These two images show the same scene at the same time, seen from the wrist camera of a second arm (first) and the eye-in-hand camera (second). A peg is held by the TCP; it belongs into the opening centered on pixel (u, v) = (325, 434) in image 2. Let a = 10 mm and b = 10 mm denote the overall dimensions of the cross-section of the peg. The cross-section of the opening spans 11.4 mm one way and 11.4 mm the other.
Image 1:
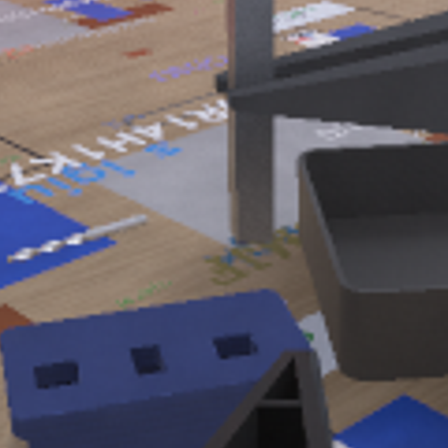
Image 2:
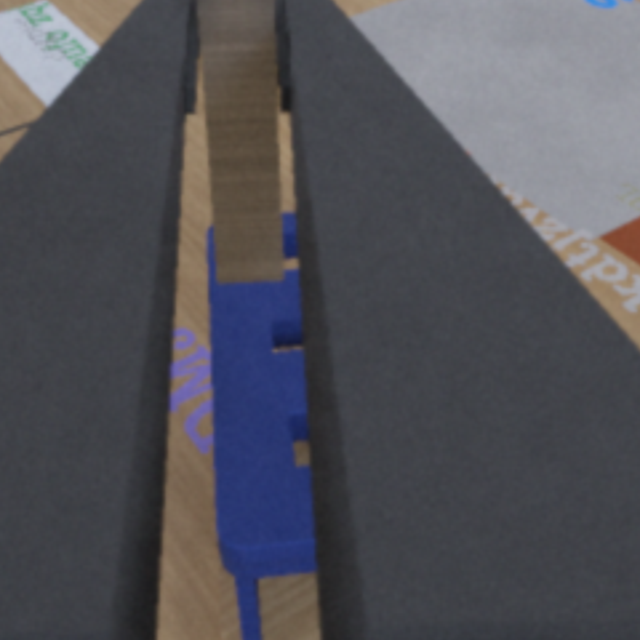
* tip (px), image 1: [251, 236]
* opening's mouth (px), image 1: [235, 345]
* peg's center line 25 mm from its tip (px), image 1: [250, 148]
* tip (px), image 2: [250, 263]
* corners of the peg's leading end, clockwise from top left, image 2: [221, 245], [278, 243], [280, 281], [220, 283]
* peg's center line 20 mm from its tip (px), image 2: [244, 153]
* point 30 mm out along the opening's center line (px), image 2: [316, 293]
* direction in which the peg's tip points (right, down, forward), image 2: [0.03, 0.89, 0.46]
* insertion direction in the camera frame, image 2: [0.06, 0.90, 0.44]
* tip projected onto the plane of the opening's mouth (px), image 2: [268, 454]
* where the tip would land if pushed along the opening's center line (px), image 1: [254, 361]
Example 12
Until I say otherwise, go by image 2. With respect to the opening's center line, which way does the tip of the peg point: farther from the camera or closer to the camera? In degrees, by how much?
2 deg farther
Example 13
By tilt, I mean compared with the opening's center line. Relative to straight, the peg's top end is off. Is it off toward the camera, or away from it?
toward
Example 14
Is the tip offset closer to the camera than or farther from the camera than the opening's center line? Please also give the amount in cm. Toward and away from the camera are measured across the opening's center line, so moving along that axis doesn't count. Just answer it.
0.34 cm closer
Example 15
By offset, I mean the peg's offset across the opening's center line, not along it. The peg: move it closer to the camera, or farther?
Farther
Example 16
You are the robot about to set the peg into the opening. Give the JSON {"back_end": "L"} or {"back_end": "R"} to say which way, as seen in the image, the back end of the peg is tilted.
{"back_end": "R"}
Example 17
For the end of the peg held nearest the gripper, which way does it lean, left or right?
right
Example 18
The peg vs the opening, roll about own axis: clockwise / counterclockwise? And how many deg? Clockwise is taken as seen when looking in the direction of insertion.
3 deg clockwise
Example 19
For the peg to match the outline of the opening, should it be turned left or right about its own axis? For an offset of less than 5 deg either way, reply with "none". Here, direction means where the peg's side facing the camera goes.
none
